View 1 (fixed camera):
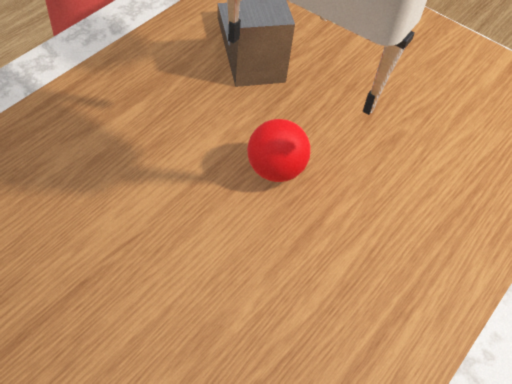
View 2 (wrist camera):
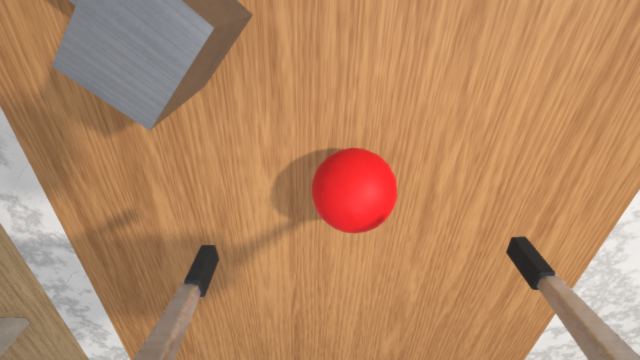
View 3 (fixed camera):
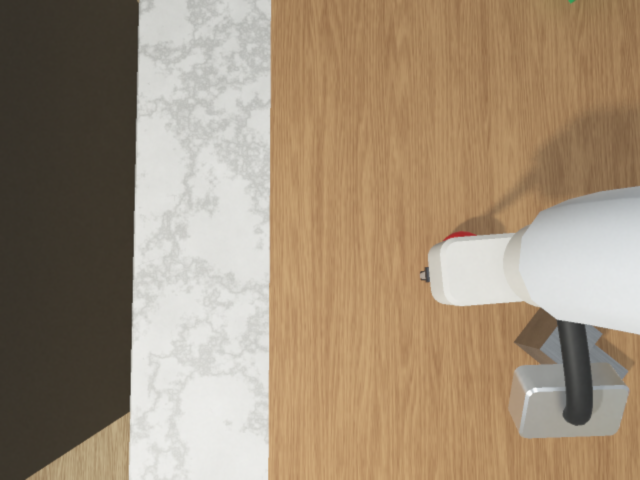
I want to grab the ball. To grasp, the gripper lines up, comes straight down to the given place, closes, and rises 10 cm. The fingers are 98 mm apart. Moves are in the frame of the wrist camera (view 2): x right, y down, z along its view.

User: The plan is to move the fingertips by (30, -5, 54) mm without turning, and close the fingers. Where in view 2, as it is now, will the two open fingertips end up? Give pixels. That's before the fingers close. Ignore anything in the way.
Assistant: (309, 218) and (502, 212)

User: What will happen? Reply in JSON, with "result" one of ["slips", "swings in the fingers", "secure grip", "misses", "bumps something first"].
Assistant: {"result": "slips"}

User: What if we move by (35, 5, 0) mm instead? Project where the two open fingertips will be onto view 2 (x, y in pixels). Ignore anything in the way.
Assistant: (318, 266) and (611, 259)

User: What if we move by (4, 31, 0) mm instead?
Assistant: (230, 343) and (520, 338)

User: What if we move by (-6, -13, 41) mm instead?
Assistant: (233, 204) and (441, 198)
